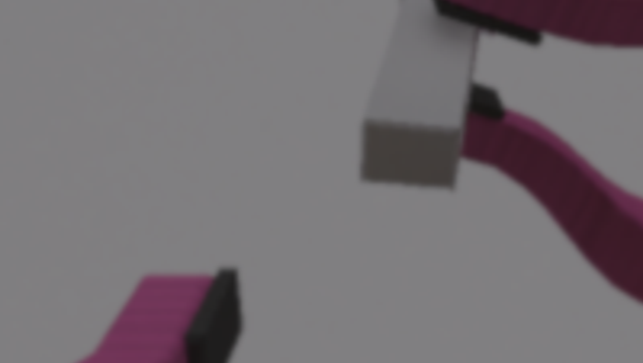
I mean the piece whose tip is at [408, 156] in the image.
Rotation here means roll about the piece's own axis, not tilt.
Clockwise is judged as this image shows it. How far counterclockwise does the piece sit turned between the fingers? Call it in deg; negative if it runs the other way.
19
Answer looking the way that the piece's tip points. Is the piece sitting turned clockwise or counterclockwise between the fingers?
Clockwise
